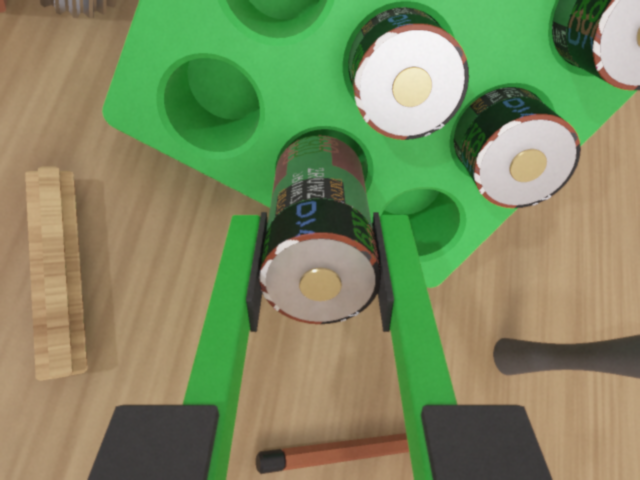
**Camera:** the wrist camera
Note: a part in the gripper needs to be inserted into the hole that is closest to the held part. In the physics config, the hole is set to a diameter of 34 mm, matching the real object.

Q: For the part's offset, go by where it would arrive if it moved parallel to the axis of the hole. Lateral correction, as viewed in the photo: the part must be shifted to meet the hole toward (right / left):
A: Right
